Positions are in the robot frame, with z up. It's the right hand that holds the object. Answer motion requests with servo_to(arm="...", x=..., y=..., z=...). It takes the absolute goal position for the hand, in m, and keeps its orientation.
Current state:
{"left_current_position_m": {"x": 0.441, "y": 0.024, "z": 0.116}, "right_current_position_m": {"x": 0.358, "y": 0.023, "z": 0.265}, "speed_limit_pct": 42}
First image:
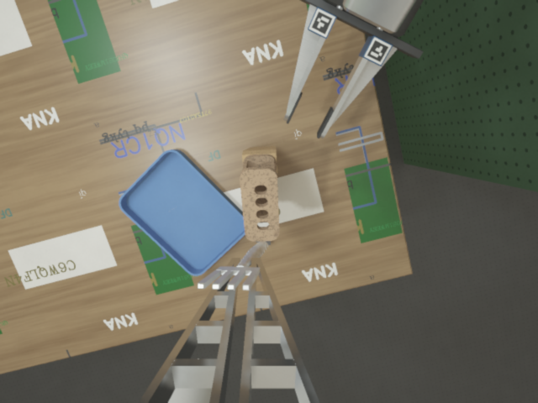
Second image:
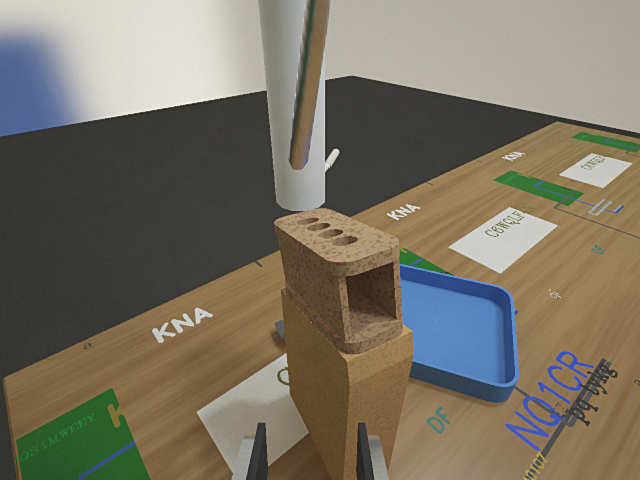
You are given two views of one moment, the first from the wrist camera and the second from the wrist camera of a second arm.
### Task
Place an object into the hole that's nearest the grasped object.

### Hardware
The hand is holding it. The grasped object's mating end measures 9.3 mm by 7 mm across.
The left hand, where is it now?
{"x": 0.441, "y": 0.024, "z": 0.116}
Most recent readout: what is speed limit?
42%
